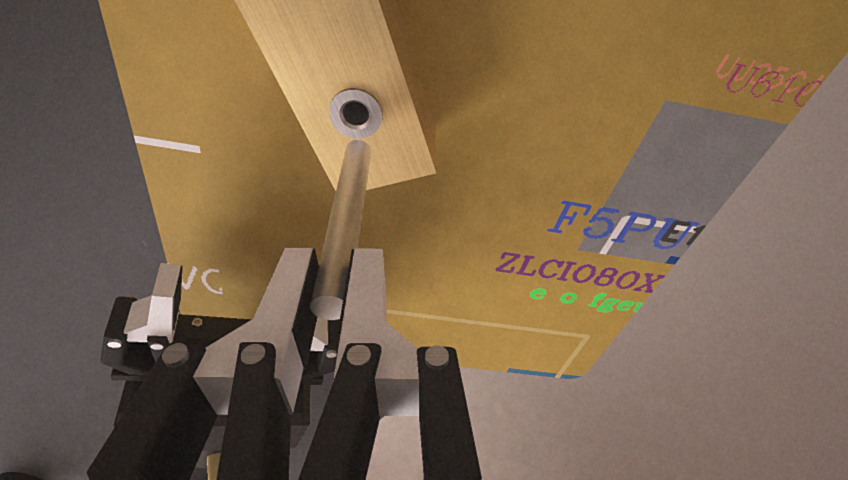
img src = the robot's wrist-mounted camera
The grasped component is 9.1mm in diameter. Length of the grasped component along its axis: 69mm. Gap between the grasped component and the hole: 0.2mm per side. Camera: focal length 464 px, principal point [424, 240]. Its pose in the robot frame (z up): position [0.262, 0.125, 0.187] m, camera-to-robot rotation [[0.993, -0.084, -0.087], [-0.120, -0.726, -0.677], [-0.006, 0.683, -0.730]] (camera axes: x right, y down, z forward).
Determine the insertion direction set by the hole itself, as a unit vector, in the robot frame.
[0.00, 0.00, -1.00]
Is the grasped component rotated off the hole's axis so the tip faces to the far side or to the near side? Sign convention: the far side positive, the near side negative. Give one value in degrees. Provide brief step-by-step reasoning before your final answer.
Tip at [358, 151]
50 mm back along its center line: [339, 251]
If it were straight, that would be at [338, 252]
The difference has a component of 1.0 px to the near side
At about 2.61 px/mm, that's 1.0 / 2.61 = 0.4 mm
Its rear end leans asin(0.4 / 50) = 0° that way
Answer: 0
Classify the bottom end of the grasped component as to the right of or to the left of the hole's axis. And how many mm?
right, 3.6 mm
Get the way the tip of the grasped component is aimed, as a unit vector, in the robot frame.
[-0.01, 0.00, -1.00]
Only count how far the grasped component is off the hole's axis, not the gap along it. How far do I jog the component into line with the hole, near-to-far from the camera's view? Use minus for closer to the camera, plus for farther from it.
-7.1 mm
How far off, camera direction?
7.1 mm too far from the camera.
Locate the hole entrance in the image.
[355, 115]
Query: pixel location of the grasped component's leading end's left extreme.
[345, 148]
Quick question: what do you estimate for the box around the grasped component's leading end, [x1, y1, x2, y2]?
[345, 139, 371, 162]
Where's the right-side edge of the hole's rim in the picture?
[368, 118]
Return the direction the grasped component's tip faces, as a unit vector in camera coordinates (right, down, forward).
[0.00, -0.68, 0.73]
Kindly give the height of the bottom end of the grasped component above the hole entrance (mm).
11.1 mm
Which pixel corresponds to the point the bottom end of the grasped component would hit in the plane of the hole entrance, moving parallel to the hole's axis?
[361, 134]
